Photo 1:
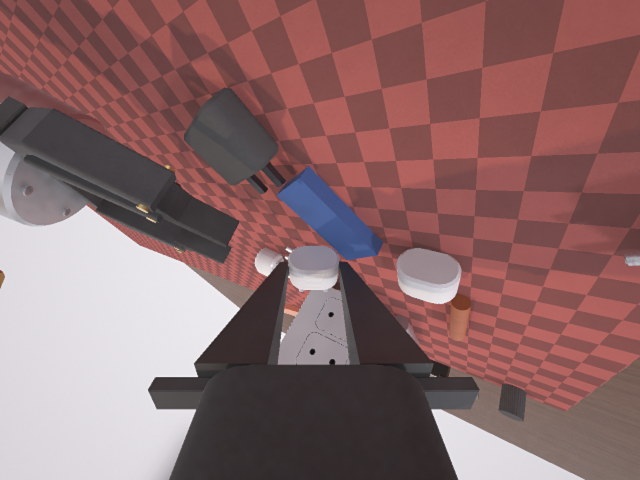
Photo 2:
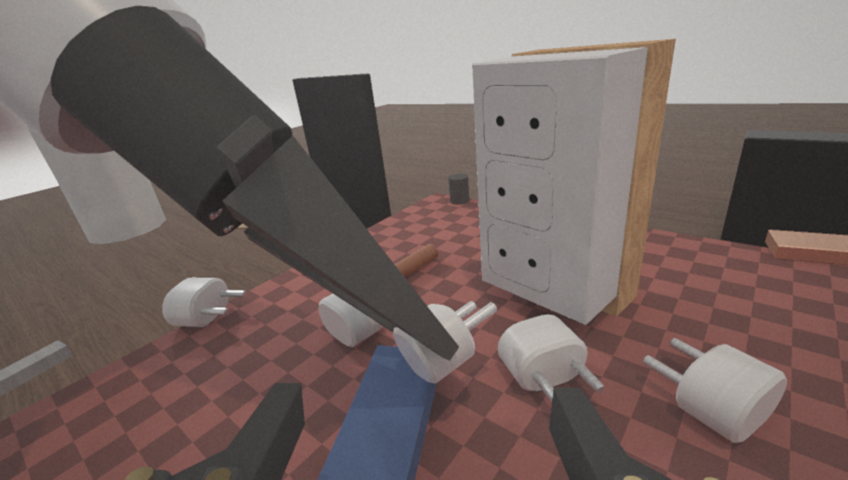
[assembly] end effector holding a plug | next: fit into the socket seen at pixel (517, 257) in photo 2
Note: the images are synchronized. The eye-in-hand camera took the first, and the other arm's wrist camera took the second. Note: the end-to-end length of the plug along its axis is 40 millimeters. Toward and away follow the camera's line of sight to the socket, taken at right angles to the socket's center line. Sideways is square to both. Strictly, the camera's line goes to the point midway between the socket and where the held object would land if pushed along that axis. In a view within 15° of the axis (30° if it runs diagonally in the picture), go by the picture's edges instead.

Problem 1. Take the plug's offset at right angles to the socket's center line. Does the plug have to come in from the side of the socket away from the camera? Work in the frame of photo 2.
No

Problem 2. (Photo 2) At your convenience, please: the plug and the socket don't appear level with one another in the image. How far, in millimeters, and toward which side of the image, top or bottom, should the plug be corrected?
Toward the top, 10.1 mm

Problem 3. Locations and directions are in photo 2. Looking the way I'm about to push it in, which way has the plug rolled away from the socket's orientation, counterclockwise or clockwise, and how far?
Counterclockwise, 30°.

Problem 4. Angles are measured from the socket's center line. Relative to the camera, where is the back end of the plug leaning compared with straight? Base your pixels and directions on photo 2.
Away from the camera

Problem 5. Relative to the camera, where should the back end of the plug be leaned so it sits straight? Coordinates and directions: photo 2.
Toward the camera

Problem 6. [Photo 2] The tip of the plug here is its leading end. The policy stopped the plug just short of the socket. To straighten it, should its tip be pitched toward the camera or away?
Its tip should be pitched away from the camera.
